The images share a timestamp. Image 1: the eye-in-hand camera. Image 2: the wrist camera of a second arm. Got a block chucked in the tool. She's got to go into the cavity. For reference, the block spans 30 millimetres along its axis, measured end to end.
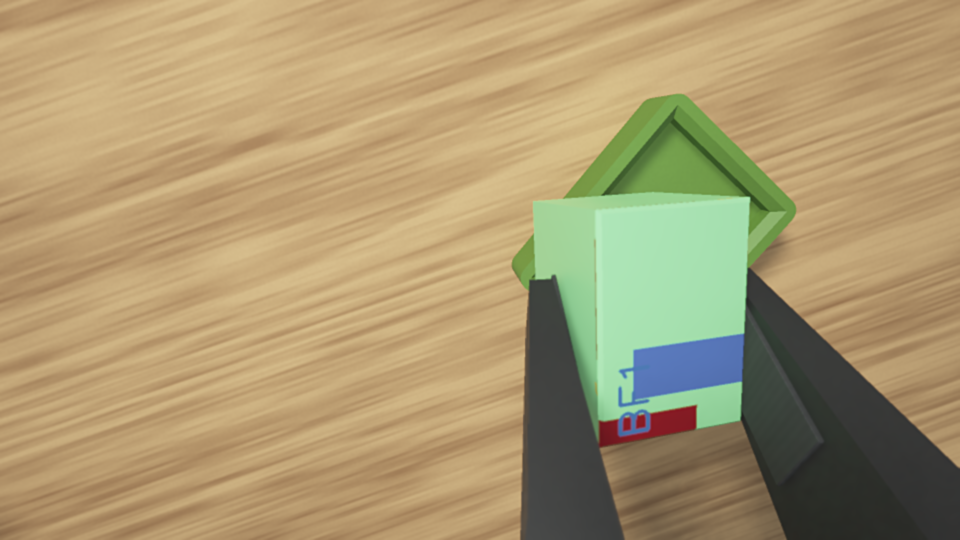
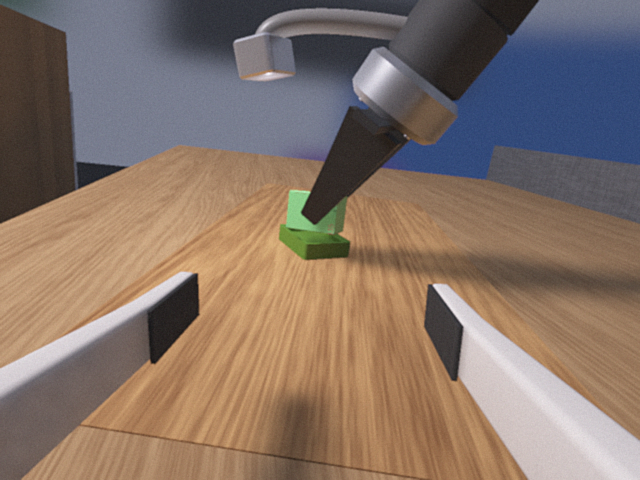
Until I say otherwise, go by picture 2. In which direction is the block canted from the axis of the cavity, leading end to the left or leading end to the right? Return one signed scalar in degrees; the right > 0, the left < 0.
1.1
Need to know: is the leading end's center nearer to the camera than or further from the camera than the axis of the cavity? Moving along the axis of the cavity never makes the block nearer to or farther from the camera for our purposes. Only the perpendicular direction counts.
nearer
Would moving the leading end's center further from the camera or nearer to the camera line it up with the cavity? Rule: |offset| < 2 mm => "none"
further
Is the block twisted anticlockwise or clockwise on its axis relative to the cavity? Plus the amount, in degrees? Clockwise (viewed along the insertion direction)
anticlockwise, 42.0 degrees
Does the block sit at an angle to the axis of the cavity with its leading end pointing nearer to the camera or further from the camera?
nearer
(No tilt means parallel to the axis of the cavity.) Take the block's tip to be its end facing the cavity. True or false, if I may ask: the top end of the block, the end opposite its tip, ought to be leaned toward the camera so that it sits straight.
True
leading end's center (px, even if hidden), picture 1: (594, 287)
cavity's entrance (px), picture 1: (659, 244)
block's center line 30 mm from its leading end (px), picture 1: (676, 325)
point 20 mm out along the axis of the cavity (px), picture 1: (704, 265)
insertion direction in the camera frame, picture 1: [-0.10, -0.25, 0.96]
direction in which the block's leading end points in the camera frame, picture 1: [-0.23, -0.17, 0.96]
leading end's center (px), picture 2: (315, 230)
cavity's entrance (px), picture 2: (314, 232)
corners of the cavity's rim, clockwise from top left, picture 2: (285, 225), (318, 224), (344, 240), (308, 242)
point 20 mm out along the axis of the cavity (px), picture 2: (317, 210)
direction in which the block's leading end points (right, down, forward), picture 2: [-0.11, 0.98, 0.14]
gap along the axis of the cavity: 8 mm
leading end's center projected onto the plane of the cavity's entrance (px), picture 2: (313, 239)
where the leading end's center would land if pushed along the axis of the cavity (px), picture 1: (583, 277)
